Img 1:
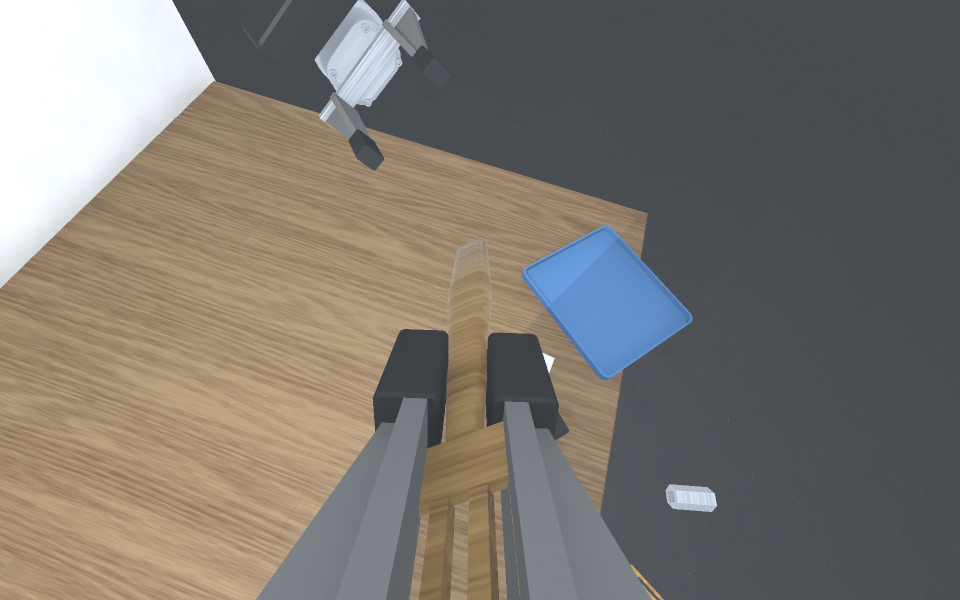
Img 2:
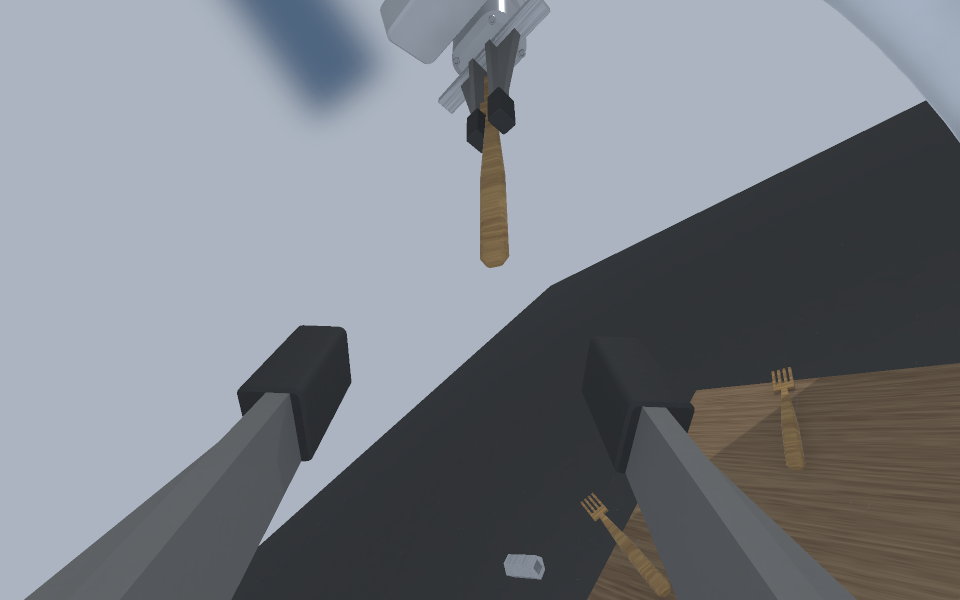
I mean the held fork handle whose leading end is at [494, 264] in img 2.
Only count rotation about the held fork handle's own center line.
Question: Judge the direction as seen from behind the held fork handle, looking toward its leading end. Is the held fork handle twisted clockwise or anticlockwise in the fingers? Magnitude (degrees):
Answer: 27° anticlockwise
